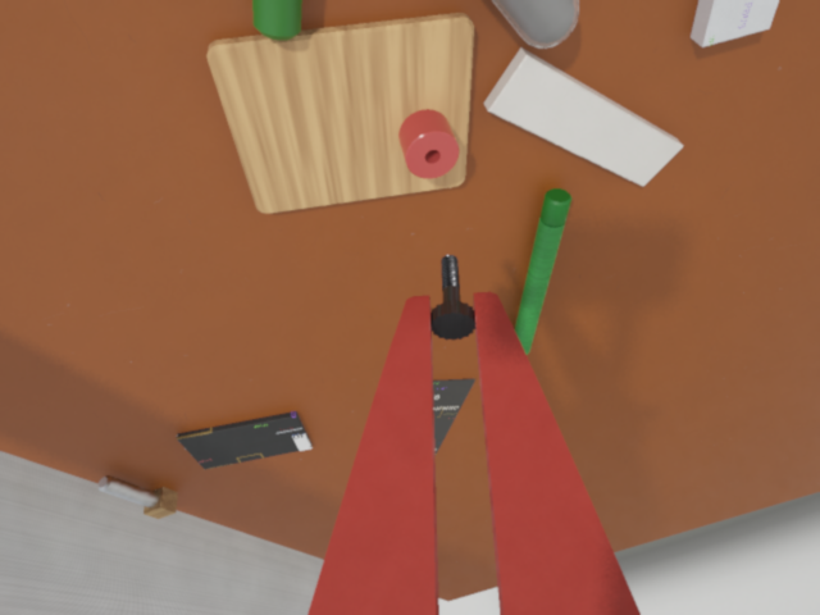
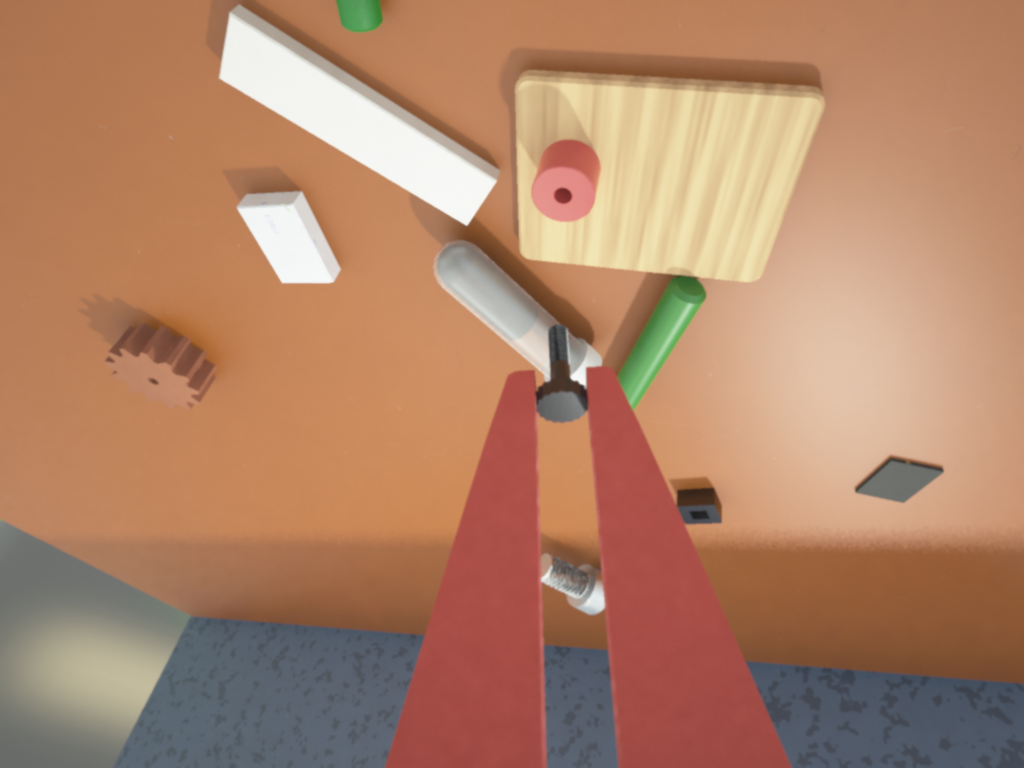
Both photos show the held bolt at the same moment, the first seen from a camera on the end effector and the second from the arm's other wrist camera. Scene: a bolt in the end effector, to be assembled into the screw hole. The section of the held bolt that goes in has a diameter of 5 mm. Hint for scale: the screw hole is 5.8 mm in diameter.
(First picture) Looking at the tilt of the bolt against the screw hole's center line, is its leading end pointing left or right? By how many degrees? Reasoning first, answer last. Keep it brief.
Leading end at [449, 260]
20 mm back along its center line: [452, 314]
If it were straight, that would be at [466, 312]
The difference has a component of 13.9 px left
At about 3.78 px/mm, that's 13.9 / 3.78 = 3.7 mm
Its back end leans asin(3.7 / 20) = 11° that way, so its leading end points right
Answer: Right, 11 degrees
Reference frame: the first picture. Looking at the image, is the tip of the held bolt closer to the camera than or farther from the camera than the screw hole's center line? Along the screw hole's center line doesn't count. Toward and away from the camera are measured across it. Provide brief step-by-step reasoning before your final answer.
The first picture: leading end at [449, 260], screw hole at [432, 156]
The second picture: leading end at [557, 330], screw hole at [562, 195]
Let g be the gap along the axis, d the offset away from the first picture's camera, and s the offset to the right in the first picture
s ≈ -5.7 mm
In the first picture it looks 28.7 mm out along the axis: 0.59 g + 0.8 d + 0.02 s = 28.7
In the second picture it looks 31.6 mm out along the axis: 0.57 g - 0.74 d + 0.36 s = 31.6
Solving: g = 54.0 mm, d = -3.8 mm
Answer: Closer
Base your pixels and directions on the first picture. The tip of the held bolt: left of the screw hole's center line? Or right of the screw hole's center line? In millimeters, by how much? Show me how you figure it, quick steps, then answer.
Leading end at [449, 260], screw hole at [432, 156]
Gap along the axis ≈ 53.9 mm
Pushed straight in, it lands at [414, 153]
Its miss has a component of 16.3 px left
Scale that way ≈ 2.83 px/mm
Offset = 16.3 / 2.83 = 5.8 mm
Answer: Left, 5.8 mm
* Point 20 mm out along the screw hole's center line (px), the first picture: [445, 191]
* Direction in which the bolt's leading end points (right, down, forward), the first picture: [0.01, -0.78, 0.63]
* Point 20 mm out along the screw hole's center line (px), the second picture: [552, 236]
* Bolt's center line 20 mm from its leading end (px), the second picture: [561, 393]
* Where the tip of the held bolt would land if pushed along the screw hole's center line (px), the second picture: [584, 204]
